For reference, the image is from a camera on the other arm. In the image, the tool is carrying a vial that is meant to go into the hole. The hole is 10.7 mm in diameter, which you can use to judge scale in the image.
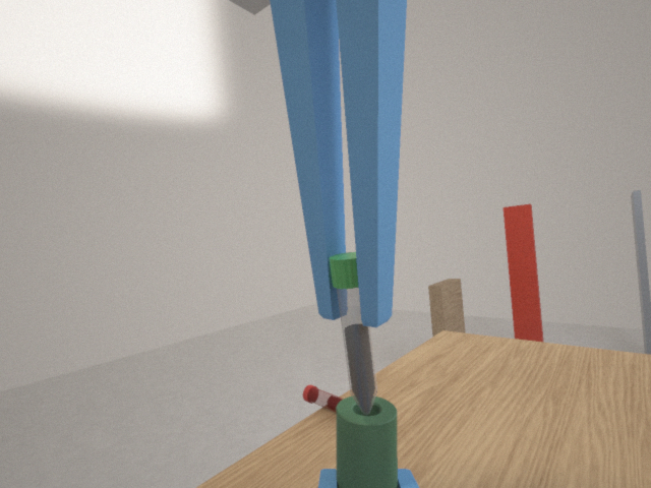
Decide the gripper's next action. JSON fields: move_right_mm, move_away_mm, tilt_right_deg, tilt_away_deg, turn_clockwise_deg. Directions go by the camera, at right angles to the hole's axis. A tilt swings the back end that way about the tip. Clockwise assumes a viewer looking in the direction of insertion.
{"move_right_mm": 0.0, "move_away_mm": 9.2, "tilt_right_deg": 6, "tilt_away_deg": 10, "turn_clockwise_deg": 0}

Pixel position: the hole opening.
(366, 408)

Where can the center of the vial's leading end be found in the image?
(366, 412)

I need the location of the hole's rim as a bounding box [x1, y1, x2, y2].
[352, 401, 380, 415]

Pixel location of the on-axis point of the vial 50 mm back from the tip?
(349, 277)

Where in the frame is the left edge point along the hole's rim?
(352, 407)

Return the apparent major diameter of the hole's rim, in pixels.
28 px

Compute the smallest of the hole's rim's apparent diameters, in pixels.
14 px

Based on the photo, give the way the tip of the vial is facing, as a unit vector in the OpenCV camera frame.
[0.13, 0.98, 0.15]

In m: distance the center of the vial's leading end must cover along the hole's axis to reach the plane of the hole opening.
0.003 m

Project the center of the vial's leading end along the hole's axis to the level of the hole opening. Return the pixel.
(366, 420)
